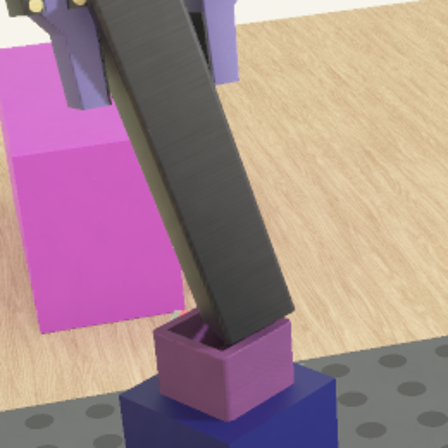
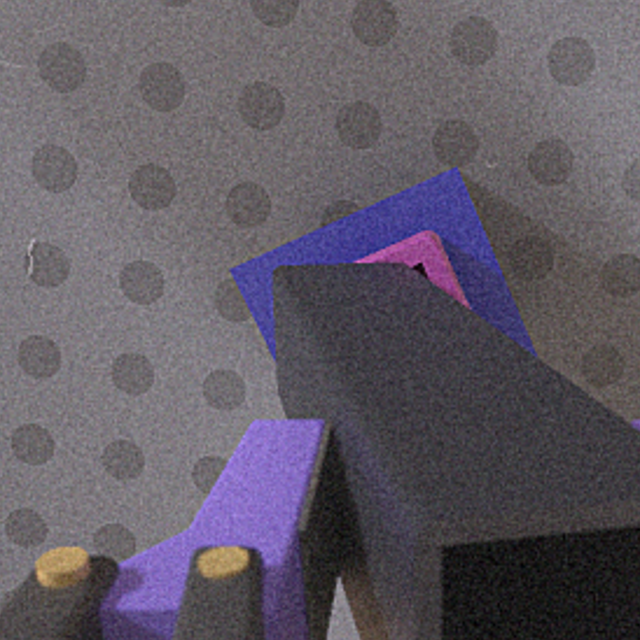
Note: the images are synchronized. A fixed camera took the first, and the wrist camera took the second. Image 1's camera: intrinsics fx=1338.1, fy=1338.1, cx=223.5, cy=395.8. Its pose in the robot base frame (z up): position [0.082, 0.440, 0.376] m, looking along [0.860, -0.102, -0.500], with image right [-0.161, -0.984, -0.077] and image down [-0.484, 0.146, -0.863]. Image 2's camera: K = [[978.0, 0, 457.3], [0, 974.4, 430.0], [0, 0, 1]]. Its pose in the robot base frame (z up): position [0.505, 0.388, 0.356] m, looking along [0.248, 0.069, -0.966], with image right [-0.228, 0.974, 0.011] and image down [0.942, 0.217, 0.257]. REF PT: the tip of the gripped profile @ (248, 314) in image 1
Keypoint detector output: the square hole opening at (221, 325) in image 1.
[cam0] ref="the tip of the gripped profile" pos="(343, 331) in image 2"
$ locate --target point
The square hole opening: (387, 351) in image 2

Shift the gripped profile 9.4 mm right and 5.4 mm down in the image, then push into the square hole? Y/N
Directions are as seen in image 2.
No. Tilt the gripped profile's rear end 14° left and 4° up in the image, pivoting on its tip. Roll it 24° counterclockwise, as seen from its rear end. Then make that move, and push it straight in.
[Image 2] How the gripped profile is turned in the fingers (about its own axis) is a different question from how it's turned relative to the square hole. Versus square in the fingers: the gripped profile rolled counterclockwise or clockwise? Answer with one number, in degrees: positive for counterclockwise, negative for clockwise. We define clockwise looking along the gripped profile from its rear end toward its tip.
-1
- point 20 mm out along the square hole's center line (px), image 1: (217, 279)
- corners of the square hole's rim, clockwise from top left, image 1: (166, 329), (220, 301), (276, 321), (222, 351)
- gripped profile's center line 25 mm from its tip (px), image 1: (227, 260)
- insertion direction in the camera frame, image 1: [0.08, 0.86, 0.50]
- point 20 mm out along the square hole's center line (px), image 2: (382, 369)
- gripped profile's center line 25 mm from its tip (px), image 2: (362, 358)
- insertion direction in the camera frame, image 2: [-0.01, -0.26, 0.97]
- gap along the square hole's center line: 4.7 mm
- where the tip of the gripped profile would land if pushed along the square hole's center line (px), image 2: (345, 328)
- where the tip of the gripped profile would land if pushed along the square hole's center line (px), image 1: (248, 325)
